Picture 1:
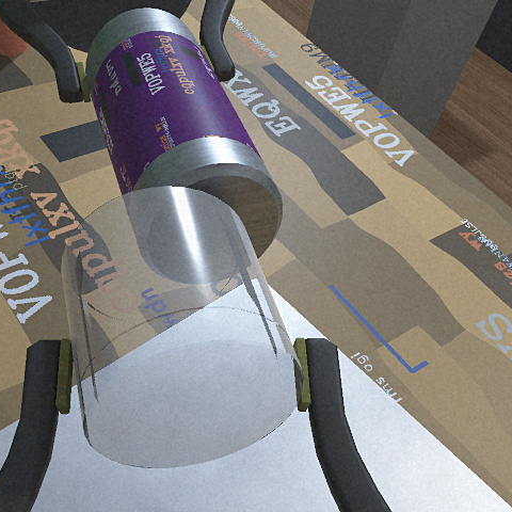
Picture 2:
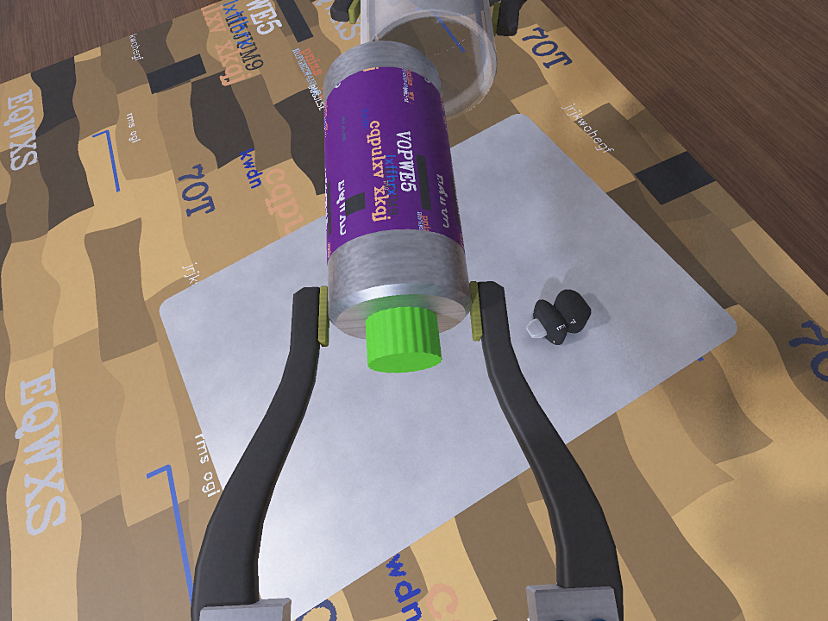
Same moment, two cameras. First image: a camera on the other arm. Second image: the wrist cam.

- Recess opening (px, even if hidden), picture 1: (157, 265)
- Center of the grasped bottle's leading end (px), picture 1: (214, 234)
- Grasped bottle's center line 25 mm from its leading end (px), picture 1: (188, 175)
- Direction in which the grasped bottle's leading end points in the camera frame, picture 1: [0.28, 0.79, -0.54]
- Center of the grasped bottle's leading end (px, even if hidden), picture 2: (382, 88)
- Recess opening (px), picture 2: (428, 75)
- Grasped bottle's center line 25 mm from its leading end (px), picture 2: (387, 147)
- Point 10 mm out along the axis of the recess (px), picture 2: (430, 97)
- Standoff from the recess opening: 6.4 mm
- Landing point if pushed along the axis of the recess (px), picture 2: (381, 74)
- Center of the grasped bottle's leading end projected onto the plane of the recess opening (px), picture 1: (220, 251)
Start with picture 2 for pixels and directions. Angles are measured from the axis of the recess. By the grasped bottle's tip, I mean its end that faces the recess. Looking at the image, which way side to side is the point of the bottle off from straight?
Left
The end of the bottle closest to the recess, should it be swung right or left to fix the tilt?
It should be swung right.
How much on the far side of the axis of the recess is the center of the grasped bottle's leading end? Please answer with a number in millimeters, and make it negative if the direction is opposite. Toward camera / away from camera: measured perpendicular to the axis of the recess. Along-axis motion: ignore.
-1.4
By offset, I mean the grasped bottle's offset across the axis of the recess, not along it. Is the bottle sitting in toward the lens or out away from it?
in
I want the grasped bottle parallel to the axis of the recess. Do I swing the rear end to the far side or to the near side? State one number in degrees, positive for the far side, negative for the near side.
0
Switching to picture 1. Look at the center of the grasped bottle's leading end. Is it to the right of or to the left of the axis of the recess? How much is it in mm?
15.9 mm right
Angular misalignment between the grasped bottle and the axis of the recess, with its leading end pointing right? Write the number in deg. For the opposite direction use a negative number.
3
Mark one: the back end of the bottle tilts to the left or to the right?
left
